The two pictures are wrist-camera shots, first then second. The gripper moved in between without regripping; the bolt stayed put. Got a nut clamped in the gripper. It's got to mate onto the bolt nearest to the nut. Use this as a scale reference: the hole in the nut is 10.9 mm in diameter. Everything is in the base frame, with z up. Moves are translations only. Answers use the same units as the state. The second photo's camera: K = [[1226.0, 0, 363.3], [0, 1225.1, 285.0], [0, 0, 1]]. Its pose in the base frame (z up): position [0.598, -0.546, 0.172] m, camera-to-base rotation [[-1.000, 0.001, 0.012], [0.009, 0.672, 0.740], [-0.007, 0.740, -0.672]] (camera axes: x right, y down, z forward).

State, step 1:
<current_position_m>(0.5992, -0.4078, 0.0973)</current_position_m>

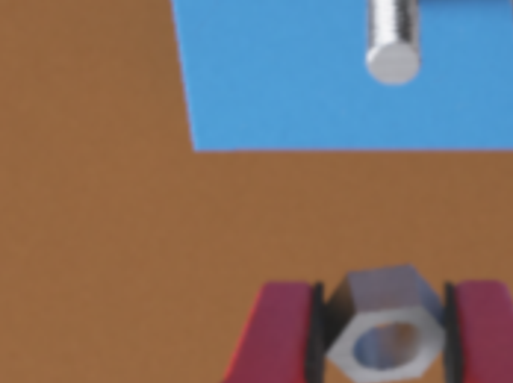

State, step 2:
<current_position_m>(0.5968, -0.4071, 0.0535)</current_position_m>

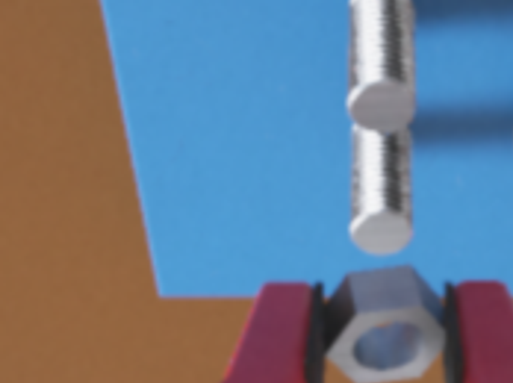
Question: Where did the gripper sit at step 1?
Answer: (0.5992, -0.4078, 0.0973)
